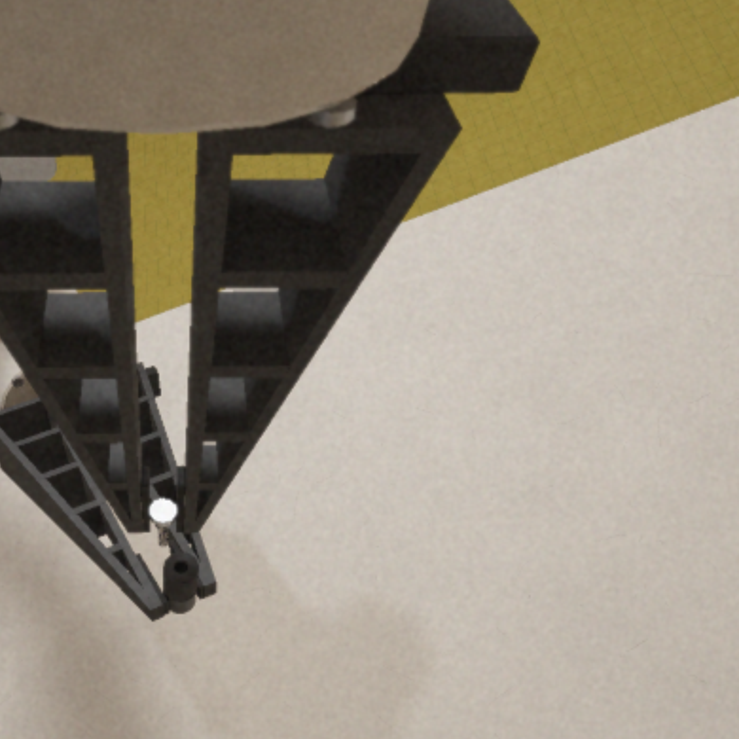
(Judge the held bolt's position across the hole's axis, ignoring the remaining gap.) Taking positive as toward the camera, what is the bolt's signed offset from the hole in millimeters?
-6.2 mm
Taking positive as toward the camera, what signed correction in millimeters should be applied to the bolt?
+6.2 mm
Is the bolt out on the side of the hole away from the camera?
Yes
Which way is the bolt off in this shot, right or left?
It's off to the left.
